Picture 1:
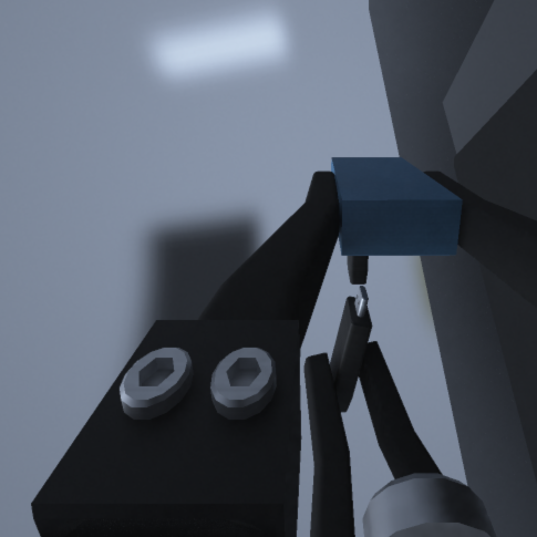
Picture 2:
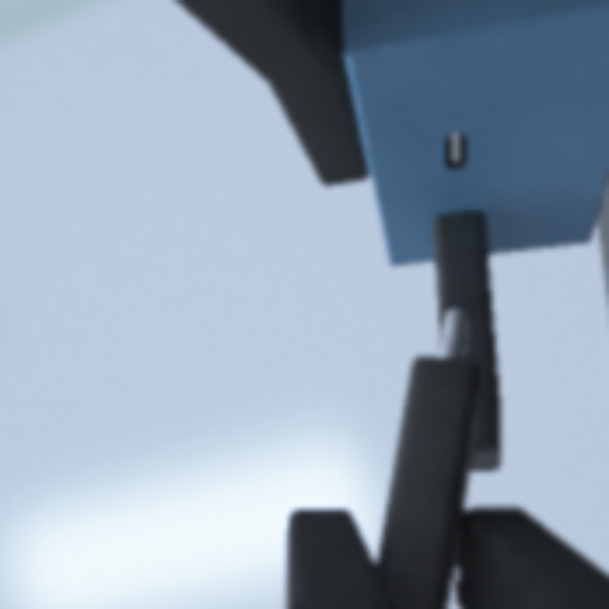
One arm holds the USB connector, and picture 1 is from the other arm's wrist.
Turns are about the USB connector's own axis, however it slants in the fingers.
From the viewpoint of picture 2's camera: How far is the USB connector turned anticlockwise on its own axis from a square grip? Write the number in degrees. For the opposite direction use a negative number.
15
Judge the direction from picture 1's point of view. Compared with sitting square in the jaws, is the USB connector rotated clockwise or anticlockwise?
Clockwise
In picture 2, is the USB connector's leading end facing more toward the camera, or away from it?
Away
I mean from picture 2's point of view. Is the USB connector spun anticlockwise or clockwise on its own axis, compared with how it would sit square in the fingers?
Anticlockwise
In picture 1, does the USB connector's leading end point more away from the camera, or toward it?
Toward
